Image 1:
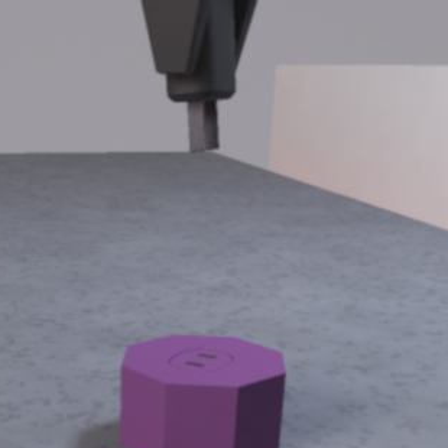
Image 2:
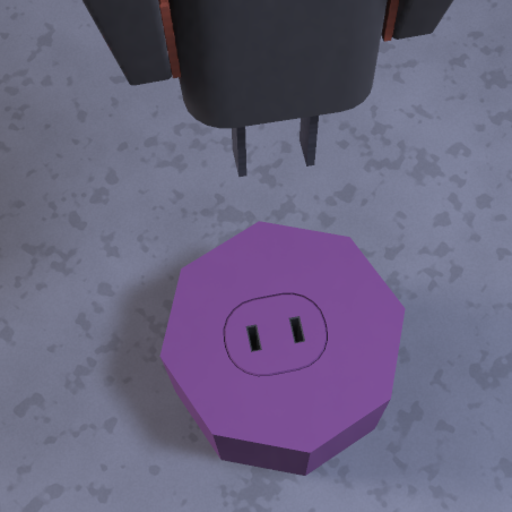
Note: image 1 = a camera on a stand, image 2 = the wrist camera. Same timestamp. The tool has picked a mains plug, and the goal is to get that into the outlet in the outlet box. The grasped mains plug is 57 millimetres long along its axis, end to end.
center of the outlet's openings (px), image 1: [201, 360]
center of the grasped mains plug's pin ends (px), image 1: [204, 150]
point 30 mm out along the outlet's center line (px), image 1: [204, 289]
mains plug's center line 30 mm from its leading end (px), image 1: [200, 66]
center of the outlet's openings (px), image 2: [275, 333]
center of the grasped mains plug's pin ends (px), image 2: [273, 159]
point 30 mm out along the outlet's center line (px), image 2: [275, 291]
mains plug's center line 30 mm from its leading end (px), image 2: [275, 22]
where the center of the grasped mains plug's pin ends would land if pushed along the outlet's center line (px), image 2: [273, 323]
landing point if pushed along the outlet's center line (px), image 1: [194, 358]

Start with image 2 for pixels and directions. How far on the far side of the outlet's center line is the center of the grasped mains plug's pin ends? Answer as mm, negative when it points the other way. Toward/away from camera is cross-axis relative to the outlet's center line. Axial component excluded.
3

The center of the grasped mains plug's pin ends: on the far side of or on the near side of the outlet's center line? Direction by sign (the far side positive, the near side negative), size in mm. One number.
3

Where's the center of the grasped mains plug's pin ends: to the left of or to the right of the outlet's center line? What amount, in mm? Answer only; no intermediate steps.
left, 1 mm

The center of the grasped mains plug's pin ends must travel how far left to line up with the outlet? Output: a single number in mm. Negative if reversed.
-1

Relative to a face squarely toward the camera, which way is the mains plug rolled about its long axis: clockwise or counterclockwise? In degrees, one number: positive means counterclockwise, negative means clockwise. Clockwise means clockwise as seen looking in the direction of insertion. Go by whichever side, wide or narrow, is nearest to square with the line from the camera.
12

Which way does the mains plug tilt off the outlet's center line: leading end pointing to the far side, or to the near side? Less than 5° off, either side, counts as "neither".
near side

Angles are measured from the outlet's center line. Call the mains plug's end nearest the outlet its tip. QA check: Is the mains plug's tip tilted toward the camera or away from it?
The tip is tilted 8° toward the camera.

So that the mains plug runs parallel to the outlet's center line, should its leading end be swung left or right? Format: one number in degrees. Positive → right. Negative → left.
1

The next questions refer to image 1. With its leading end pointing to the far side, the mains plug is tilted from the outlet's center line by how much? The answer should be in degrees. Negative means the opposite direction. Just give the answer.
-5

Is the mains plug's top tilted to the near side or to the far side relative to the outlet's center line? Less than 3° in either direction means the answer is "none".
far side

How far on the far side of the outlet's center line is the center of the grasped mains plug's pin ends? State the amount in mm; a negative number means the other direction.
1

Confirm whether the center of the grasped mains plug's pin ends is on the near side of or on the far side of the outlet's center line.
far side
